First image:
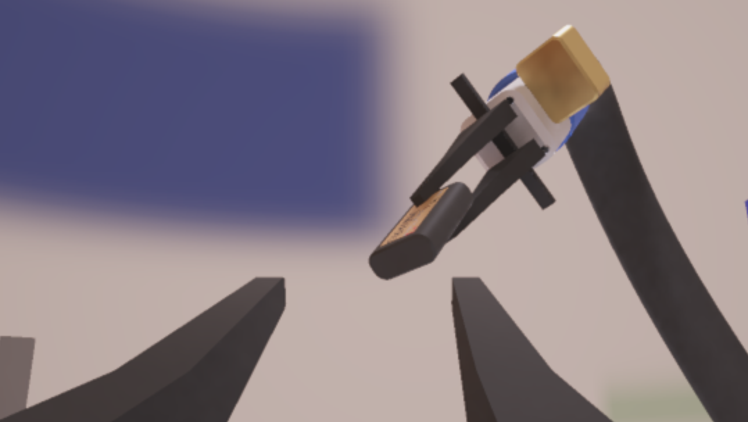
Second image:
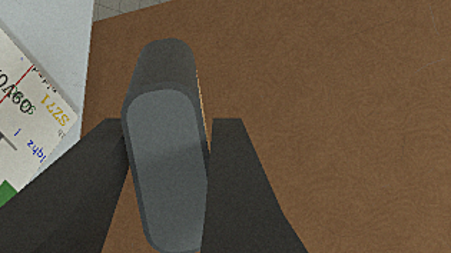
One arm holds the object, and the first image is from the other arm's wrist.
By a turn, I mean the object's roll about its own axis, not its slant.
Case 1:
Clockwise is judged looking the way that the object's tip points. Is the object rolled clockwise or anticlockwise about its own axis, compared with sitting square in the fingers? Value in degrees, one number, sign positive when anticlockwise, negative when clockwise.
9
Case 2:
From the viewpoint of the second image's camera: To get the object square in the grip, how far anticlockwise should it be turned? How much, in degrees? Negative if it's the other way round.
-9
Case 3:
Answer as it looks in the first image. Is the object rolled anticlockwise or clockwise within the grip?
clockwise
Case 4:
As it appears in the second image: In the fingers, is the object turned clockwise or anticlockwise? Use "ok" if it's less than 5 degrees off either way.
anticlockwise
